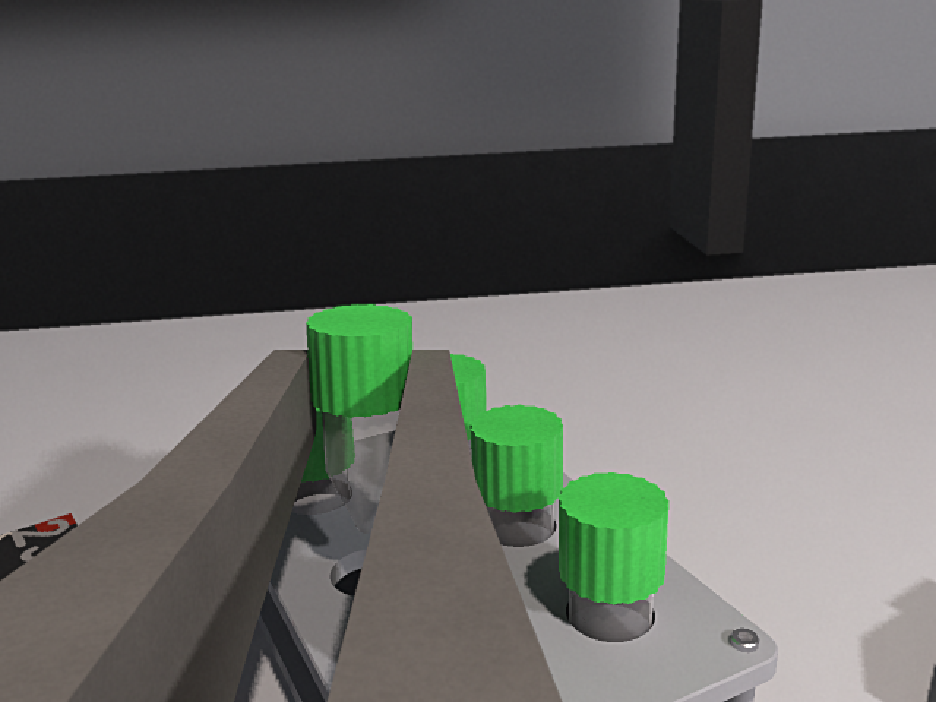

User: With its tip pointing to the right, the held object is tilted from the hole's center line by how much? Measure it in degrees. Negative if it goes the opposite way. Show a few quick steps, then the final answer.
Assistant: Tip at (368, 528)
30 mm back along its center line: (362, 386)
If it were straight, that would be at (355, 388)
The difference has a component of 6.6 px to the right
At about 5.47 px/mm, that's 6.6 / 5.47 = 1.2 mm
Its top leans asin(1.2 / 30) = 2° that way, so its tip points to the left
Answer: -2
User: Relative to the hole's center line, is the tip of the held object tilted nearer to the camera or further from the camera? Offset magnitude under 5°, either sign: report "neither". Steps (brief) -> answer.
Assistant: If it were straight, the held object would be seen about 58° from end-on
It's seen about 60° from end-on
Its top leans 60 - 58 = 2° further from the camera, so its tip points nearer to the camera
Answer: neither
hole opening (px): (370, 571)
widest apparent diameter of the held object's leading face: 20 px
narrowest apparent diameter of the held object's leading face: 10 px
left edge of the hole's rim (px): (329, 576)
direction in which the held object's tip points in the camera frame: [0.00, 0.94, 0.34]
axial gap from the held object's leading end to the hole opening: 10.1 mm
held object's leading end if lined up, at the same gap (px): (367, 528)
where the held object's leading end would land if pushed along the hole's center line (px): (372, 571)
